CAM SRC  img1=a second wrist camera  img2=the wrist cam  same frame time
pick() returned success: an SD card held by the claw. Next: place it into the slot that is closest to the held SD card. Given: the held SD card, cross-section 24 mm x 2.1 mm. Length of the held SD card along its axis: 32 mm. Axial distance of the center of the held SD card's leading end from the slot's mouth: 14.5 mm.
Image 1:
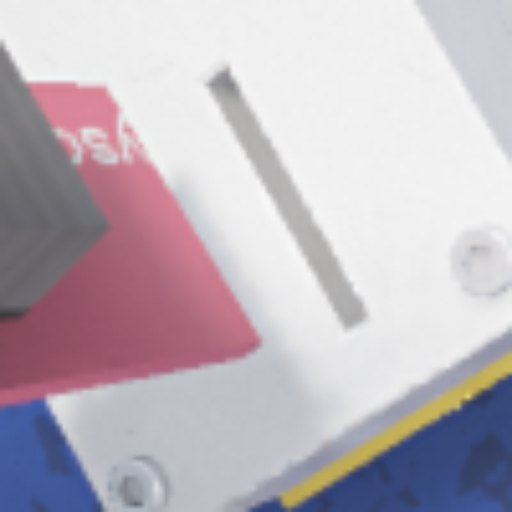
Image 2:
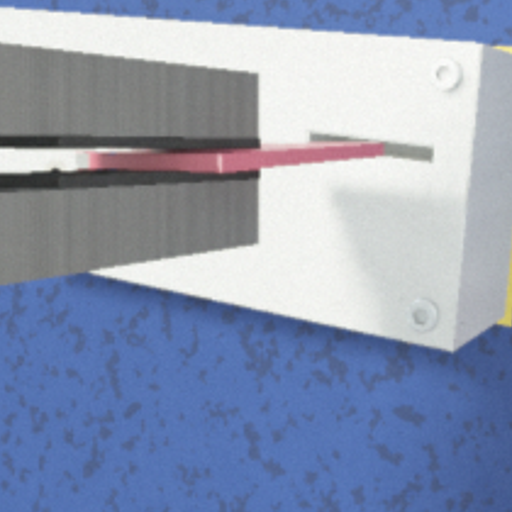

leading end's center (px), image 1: (175, 218)
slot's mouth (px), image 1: (282, 199)
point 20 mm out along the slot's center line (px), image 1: (129, 227)
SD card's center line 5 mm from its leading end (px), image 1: (129, 221)
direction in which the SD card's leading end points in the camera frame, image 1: [0.46, -0.04, 0.89]
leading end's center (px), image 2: (320, 149)
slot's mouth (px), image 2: (367, 147)
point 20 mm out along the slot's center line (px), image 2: (299, 150)
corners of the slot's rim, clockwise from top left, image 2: (307, 132), (432, 147), (431, 163), (306, 146)
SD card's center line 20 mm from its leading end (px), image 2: (221, 156)
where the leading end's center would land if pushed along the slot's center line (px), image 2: (367, 147)
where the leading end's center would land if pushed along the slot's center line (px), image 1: (281, 199)

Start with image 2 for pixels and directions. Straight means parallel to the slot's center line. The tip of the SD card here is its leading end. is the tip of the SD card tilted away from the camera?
no

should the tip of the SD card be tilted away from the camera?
yes

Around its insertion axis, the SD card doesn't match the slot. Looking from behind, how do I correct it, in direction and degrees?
Clockwise by 6°

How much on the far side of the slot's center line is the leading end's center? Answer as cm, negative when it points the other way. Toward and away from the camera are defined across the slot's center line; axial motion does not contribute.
0.01

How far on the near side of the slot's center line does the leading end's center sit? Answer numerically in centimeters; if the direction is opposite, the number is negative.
-0.01

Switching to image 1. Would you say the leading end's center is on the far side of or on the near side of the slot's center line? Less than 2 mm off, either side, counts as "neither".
neither

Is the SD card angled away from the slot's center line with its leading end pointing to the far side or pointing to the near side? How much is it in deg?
near side, 4 degrees

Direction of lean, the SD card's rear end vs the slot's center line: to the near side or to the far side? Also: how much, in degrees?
far side, 4 degrees
